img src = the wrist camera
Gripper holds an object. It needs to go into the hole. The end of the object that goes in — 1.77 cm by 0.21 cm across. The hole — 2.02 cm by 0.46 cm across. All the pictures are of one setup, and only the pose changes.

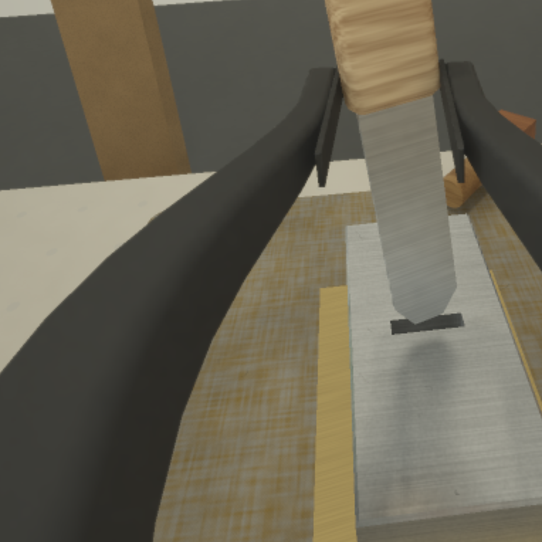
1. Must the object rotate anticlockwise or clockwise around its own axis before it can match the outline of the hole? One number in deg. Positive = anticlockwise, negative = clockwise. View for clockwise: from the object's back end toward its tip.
-13

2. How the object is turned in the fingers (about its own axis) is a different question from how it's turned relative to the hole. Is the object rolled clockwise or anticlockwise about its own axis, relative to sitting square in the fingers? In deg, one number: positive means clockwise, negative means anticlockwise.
-19

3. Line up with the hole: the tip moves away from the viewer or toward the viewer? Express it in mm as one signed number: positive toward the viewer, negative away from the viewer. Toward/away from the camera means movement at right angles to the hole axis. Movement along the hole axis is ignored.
-2.1

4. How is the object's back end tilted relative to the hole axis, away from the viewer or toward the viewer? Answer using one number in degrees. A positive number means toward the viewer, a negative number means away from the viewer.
1
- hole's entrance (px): [427, 323]

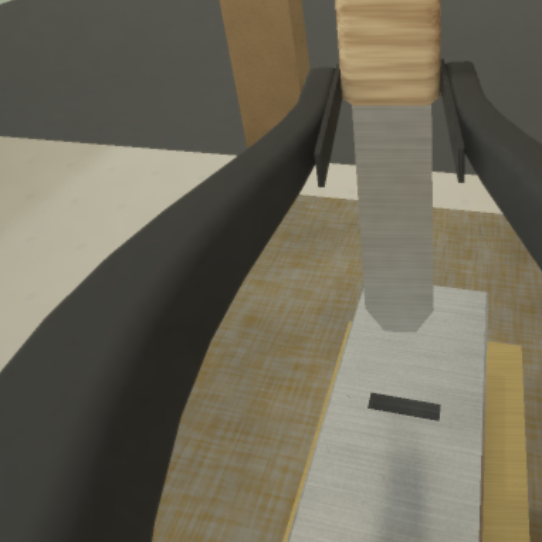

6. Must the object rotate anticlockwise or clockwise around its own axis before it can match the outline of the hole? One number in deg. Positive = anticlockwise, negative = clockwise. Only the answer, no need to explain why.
-8

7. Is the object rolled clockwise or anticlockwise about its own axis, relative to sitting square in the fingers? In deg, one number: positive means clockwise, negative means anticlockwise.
3

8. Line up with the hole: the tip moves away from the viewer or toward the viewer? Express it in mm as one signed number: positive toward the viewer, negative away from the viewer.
1.9

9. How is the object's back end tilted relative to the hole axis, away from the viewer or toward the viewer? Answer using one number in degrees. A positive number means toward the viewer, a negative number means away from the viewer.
-4
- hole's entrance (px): [404, 406]

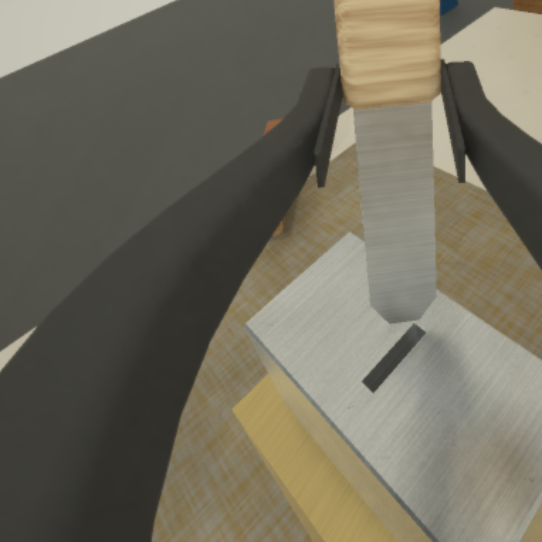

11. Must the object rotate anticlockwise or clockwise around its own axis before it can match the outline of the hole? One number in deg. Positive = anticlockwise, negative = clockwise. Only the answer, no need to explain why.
36

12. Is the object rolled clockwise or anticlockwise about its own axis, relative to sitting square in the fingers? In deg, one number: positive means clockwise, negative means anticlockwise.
-8

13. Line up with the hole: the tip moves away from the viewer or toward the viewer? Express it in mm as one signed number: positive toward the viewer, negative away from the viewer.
5.9

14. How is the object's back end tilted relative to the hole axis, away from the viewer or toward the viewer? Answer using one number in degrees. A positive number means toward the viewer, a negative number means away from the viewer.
-3
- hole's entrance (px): [394, 356]

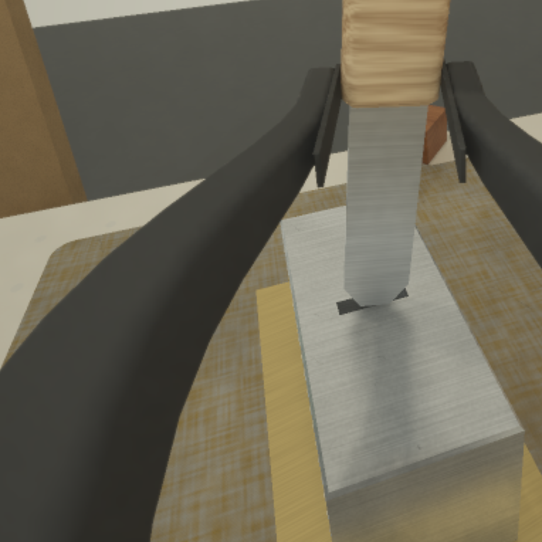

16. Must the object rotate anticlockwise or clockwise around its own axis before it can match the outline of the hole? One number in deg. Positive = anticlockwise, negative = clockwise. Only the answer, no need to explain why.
8

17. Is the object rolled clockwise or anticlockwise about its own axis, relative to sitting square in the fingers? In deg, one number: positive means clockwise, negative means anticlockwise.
-10

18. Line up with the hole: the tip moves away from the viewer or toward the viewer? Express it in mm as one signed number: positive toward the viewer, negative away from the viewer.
-2.1

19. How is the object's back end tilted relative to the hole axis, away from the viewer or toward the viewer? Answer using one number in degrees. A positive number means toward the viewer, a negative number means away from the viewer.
5
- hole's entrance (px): [372, 299]

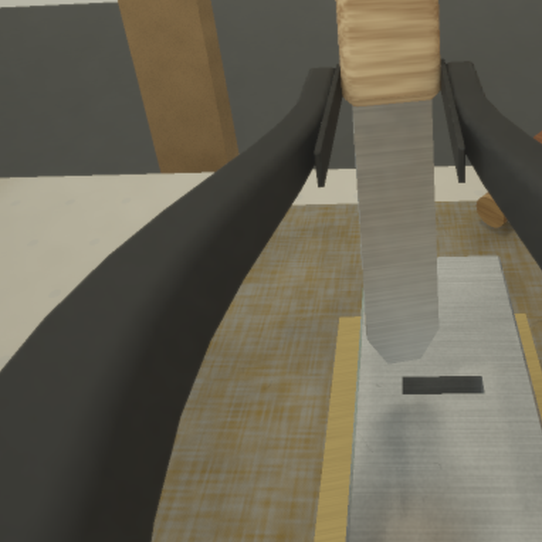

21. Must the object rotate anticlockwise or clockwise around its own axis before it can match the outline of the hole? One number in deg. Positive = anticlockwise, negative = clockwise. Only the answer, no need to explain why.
-11

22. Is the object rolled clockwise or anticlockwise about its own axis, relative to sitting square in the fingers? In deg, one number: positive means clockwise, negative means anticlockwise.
-11

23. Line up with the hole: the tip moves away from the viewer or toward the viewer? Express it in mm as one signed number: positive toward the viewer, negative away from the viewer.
0.3

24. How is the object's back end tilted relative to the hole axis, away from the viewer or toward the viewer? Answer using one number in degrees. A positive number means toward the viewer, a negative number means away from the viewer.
-11
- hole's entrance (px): [442, 385]

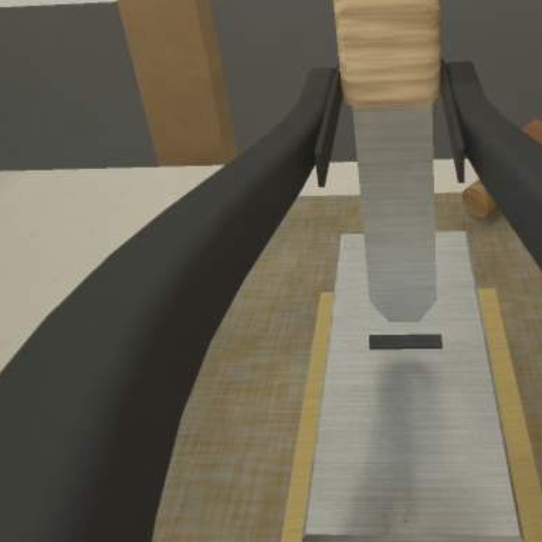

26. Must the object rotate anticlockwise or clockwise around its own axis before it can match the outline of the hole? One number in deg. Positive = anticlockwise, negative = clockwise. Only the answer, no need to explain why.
0

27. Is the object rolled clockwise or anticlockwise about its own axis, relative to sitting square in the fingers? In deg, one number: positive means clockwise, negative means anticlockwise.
0

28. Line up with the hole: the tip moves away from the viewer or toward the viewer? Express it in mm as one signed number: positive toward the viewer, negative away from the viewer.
0.0

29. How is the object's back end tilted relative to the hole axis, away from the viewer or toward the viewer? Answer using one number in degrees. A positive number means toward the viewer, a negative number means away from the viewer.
0
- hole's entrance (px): [405, 341]

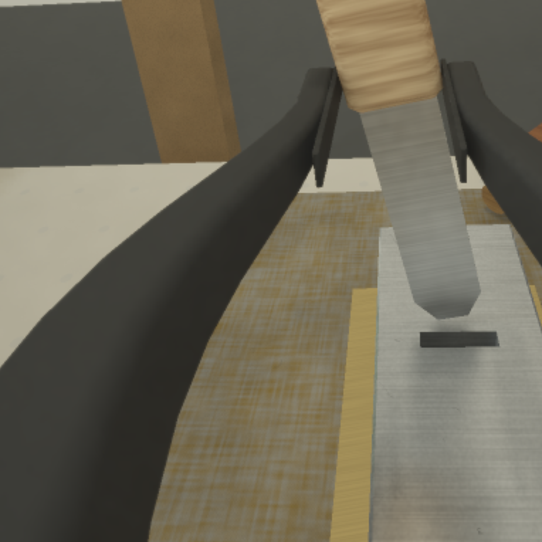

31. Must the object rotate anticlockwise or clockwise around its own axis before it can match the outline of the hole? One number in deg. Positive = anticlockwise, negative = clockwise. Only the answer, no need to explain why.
0

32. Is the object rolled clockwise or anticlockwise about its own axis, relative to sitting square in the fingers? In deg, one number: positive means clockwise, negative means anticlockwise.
0

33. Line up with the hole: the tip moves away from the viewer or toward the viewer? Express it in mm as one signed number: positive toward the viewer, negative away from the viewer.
5.2
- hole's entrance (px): [458, 339]

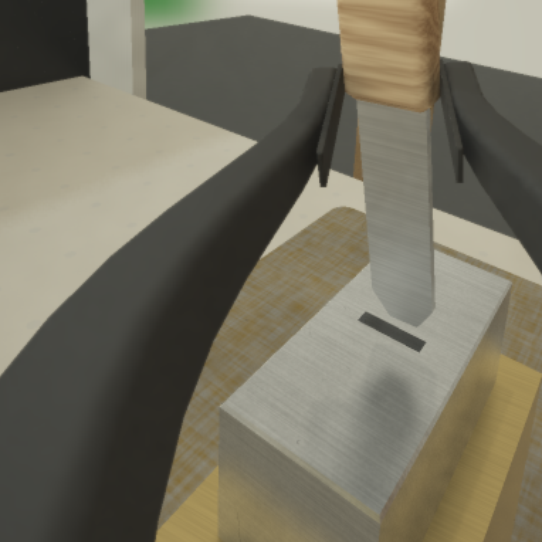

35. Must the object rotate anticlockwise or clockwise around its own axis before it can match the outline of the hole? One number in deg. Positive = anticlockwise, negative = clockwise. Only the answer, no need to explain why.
-1

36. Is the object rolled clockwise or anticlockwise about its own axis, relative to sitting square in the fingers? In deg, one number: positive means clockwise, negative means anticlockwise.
28

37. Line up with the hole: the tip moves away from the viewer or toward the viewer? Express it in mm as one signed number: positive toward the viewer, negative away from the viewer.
-6.2

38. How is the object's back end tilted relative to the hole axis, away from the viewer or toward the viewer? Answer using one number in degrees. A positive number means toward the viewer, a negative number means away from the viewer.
9
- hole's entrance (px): [391, 331]
